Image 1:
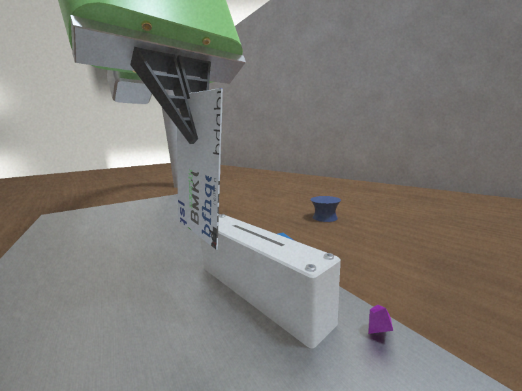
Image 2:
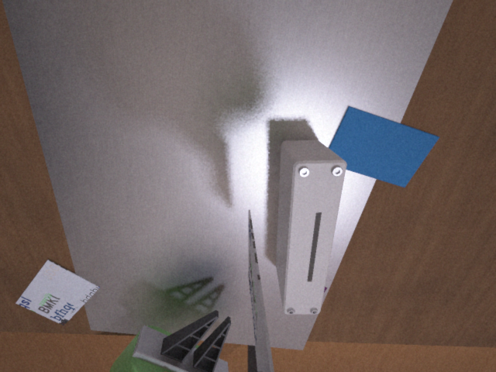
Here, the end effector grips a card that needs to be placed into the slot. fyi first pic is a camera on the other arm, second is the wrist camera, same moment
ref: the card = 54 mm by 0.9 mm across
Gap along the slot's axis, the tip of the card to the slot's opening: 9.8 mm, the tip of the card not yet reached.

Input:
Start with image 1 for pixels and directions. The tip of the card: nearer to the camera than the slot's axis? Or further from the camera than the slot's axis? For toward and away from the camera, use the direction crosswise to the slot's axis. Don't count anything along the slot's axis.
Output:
nearer
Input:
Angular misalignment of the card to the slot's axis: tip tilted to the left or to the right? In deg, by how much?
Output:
6.5° left
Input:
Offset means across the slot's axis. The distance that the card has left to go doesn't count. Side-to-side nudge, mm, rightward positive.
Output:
41.1 mm
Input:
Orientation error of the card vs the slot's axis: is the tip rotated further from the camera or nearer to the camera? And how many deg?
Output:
2.3° further
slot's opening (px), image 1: (255, 234)
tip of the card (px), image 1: (195, 233)
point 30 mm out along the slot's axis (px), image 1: (253, 194)
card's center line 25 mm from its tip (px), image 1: (195, 196)
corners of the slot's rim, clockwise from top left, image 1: (231, 225), (234, 224), (285, 244), (281, 246)
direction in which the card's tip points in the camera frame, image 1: [-0.08, 0.96, 0.27]
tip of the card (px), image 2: (249, 246)
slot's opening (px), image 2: (313, 250)
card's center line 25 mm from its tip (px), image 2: (253, 286)
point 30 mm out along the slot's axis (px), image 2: (330, 291)
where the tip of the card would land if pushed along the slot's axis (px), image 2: (249, 235)
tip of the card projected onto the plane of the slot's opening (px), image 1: (197, 247)
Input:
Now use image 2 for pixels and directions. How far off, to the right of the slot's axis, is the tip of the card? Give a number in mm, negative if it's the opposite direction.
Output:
-37.5
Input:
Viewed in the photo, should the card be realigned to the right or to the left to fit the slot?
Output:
Right
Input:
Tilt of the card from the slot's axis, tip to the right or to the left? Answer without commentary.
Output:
left
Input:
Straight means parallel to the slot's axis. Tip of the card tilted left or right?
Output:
Left
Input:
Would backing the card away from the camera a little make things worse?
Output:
No
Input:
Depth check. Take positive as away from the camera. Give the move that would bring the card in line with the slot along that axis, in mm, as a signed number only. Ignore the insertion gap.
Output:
+20.5
